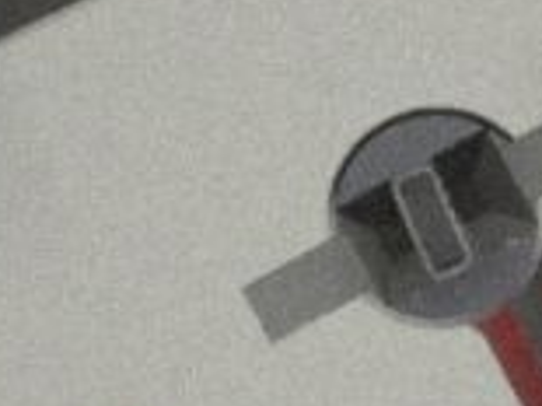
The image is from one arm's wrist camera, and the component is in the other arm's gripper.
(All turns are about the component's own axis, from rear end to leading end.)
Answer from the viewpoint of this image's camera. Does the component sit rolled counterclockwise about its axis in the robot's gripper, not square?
no

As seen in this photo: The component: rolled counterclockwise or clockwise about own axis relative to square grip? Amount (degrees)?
clockwise, 5°

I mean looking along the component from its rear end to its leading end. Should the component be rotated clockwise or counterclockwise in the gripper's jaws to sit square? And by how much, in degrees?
clockwise, 5°
